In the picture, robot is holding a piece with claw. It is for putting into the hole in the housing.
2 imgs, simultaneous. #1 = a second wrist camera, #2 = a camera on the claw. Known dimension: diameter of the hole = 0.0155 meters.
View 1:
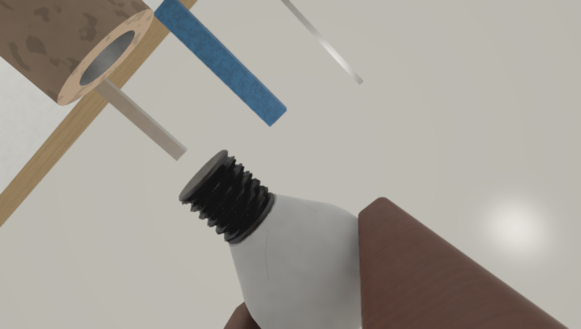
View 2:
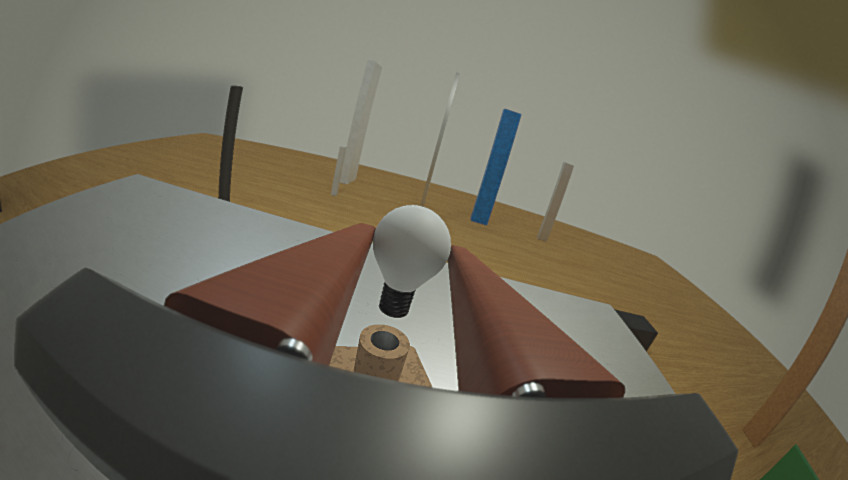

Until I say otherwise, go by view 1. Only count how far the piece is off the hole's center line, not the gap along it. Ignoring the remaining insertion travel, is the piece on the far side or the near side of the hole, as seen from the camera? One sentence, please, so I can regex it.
It is on the near side.
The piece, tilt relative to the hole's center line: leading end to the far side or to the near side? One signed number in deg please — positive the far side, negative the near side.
-1
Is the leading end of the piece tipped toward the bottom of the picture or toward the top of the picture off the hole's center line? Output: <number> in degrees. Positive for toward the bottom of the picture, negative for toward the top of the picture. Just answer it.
-1
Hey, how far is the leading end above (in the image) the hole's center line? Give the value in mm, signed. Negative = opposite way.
-4.8
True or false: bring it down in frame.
False
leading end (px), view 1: (201, 173)
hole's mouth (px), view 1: (108, 58)
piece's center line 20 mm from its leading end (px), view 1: (273, 237)
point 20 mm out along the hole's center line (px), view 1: (183, 125)
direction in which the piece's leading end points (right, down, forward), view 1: [-0.69, -0.68, -0.26]
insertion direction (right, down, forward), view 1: [-0.70, -0.67, -0.25]
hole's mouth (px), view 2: (384, 340)
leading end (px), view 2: (393, 309)
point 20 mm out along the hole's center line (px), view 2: (392, 310)
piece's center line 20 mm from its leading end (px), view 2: (404, 270)
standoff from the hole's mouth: 28.6 mm
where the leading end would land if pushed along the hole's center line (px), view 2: (381, 354)
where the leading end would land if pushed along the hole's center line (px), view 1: (80, 67)
